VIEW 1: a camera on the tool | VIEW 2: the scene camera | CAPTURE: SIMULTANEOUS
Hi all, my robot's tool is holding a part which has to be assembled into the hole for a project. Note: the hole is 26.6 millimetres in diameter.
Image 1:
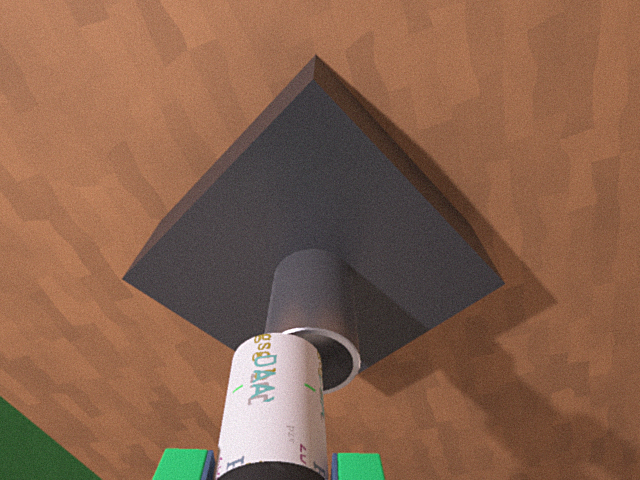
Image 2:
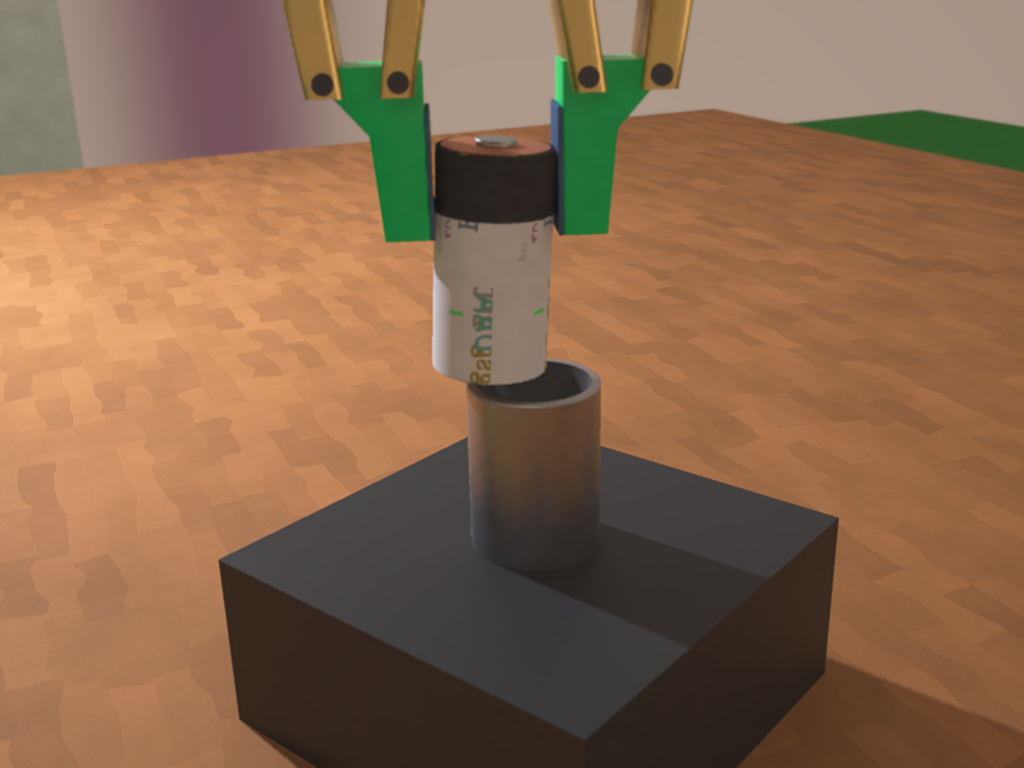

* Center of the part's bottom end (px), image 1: (277,363)
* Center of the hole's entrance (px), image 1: (310,364)
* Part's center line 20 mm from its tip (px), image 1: (274,426)
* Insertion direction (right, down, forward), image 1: [0.01, -0.54, 0.84]
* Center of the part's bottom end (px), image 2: (489,365)
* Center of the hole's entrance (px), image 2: (533,380)
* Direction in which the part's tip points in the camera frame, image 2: [-0.04, 0.93, 0.36]
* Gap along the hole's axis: 2.9 mm
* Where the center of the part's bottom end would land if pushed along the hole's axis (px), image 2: (489,377)
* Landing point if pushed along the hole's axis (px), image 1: (278,355)
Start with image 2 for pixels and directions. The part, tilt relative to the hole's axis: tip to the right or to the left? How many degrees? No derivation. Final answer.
3 degrees left
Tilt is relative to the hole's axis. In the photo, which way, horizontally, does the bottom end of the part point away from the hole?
Left
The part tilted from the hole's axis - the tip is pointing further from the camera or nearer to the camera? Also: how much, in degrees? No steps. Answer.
0 degrees
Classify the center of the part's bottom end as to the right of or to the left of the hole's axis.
Left
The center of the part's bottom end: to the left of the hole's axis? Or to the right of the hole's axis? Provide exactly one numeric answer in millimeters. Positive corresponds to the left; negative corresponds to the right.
9.9
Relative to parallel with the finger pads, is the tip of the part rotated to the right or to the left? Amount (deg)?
3 degrees left
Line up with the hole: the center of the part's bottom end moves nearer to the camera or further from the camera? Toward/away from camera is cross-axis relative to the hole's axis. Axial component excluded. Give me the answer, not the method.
Nearer
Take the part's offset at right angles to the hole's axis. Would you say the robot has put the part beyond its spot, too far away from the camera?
Yes
